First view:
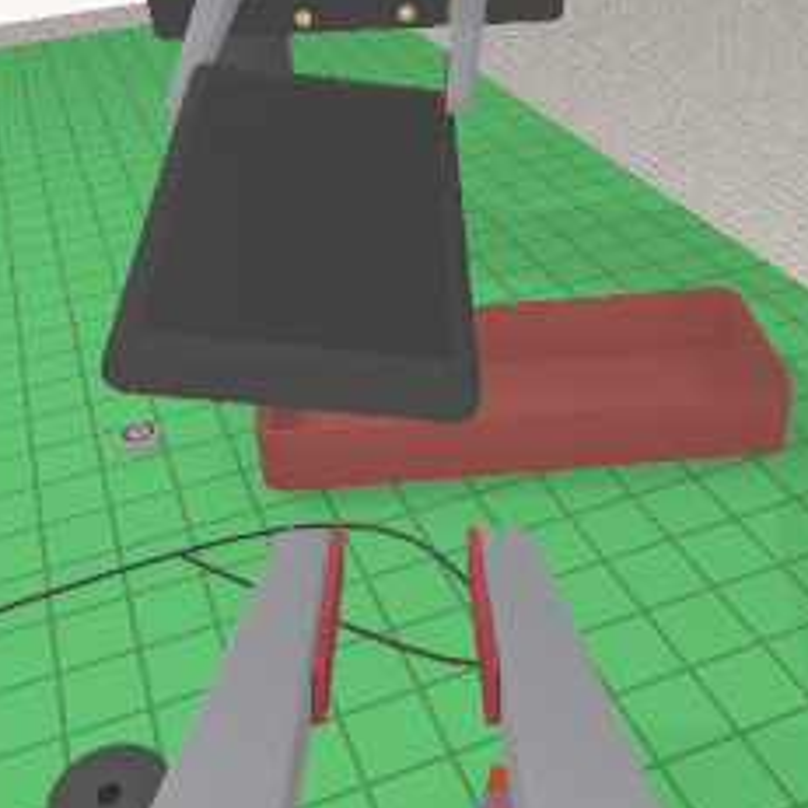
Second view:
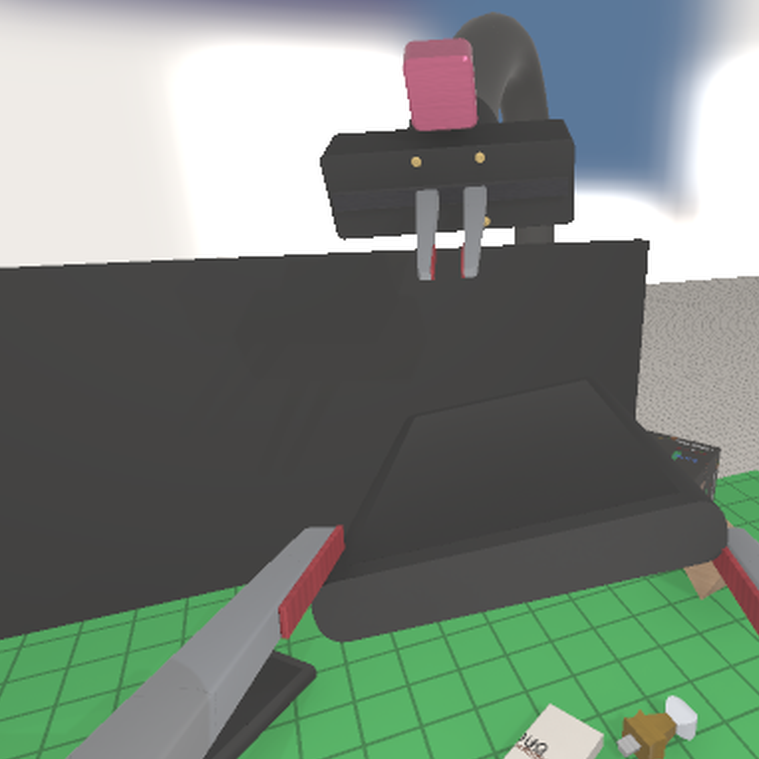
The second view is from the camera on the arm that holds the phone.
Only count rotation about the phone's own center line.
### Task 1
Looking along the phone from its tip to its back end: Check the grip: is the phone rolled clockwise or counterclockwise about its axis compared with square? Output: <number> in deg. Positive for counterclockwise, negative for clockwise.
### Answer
-12
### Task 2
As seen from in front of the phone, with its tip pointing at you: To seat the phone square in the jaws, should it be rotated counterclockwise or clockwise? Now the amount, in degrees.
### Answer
counterclockwise, 12 degrees
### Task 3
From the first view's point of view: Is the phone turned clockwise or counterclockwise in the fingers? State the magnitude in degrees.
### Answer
clockwise, 12 degrees
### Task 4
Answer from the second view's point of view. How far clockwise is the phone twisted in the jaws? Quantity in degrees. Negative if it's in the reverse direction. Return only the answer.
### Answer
-12
